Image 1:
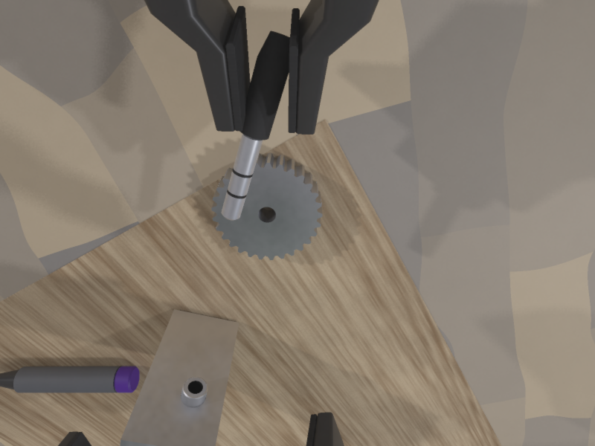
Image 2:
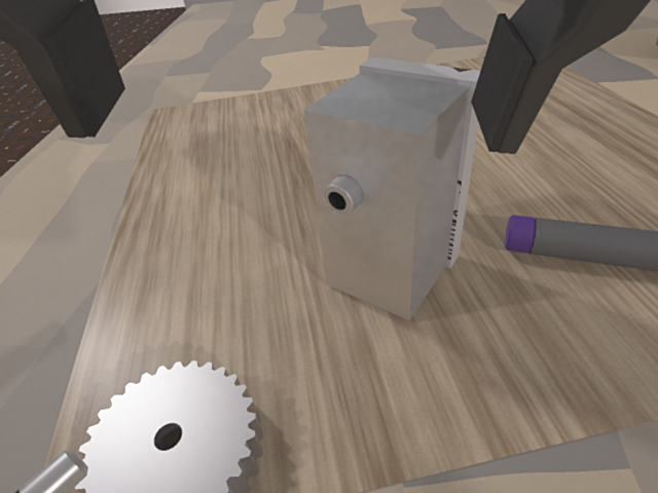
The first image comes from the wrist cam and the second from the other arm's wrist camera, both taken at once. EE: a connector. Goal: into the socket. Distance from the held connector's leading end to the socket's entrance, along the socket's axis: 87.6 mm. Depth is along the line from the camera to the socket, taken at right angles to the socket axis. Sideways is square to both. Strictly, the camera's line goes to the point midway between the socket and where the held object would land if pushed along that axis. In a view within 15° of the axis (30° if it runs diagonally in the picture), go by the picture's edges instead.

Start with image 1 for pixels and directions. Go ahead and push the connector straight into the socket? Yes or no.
No. Swing the connector's rear end 3° left, pivoting on its tip. Move the connector 1.0 mm right and 2.3 mm to the near side. Then slide it straight in.
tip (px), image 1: [230, 216]
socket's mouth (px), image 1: [195, 387]
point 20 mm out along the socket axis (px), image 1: [202, 357]
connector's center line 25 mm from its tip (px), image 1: [249, 148]
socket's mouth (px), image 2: [337, 200]
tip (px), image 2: [80, 458]
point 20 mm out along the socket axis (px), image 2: [296, 238]
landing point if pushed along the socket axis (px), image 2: [340, 207]
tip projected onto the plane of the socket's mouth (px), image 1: [194, 382]
